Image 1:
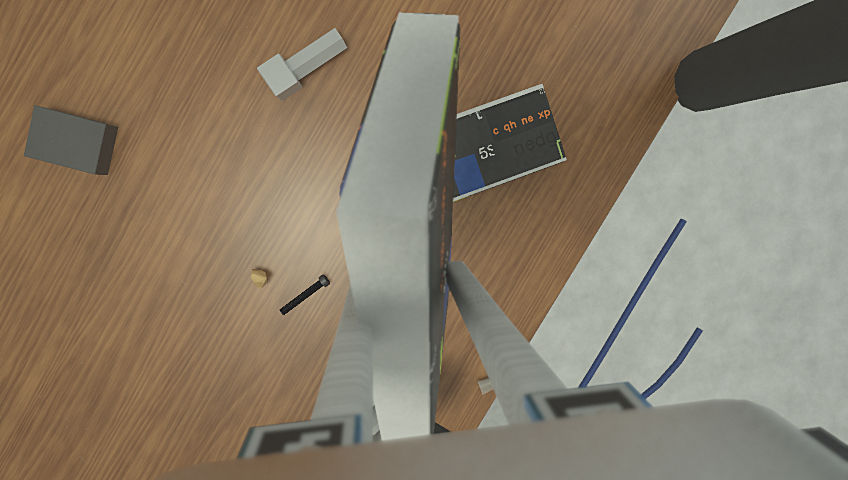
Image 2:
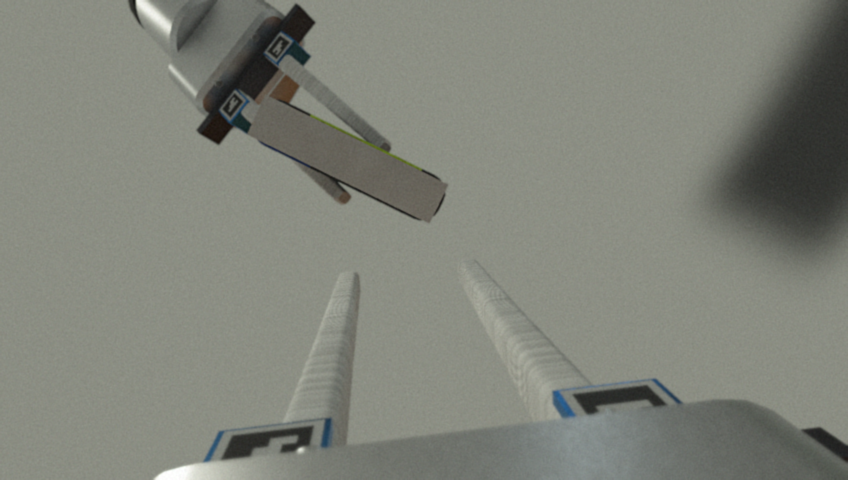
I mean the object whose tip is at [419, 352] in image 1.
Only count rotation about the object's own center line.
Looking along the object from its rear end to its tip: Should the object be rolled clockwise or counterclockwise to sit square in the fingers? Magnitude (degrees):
14° counterclockwise

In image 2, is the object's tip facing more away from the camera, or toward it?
Toward

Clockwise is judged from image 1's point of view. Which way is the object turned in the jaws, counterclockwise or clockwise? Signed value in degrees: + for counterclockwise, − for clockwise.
-14
